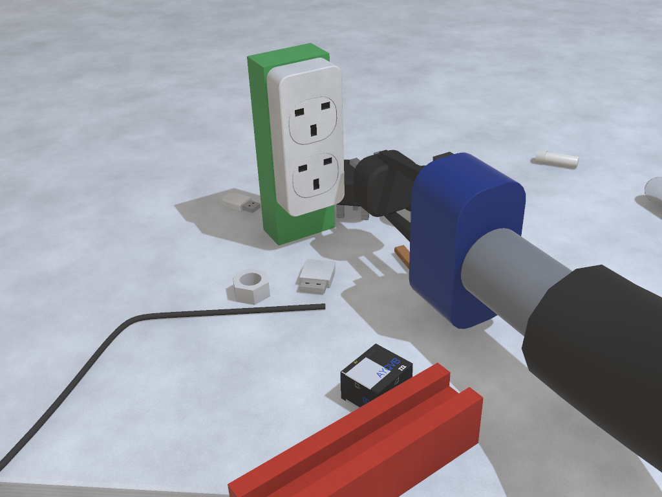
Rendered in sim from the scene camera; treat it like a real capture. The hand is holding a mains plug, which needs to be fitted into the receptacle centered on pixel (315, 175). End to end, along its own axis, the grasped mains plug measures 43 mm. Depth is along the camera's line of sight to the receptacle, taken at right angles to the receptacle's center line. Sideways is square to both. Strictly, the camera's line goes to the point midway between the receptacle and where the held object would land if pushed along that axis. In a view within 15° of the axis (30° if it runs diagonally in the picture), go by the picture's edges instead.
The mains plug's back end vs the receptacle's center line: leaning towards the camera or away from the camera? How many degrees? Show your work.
Tip at (364, 168)
30 mm back along its center line: (385, 183)
If it were straight, that would be at (385, 183)
The difference has a component of 0.0 px away from the camera
At about 0.96 px/mm, that's 0.0 / 0.96 = 0.0 mm
Its back end leans asin(0.0 / 30) = 0° that way
So: 0°

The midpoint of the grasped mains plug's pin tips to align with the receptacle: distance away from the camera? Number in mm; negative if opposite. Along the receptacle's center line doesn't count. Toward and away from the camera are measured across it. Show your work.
Tip at (364, 168), receptacle at (315, 175)
Gap along the axis ≈ 6.6 mm
Pushed straight in, it lands at (360, 164)
Its miss has a component of 28.7 px away from the camera
Scale that way ≈ 0.98 px/mm
Offset = 28.7 / 0.98 = 29.3 mm
So: -29.3

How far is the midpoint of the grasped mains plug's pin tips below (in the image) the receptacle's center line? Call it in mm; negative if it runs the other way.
-28.6

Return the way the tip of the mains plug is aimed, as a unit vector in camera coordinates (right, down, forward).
[-0.49, -0.47, 0.74]

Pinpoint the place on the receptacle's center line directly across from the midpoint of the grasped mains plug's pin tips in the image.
(319, 179)
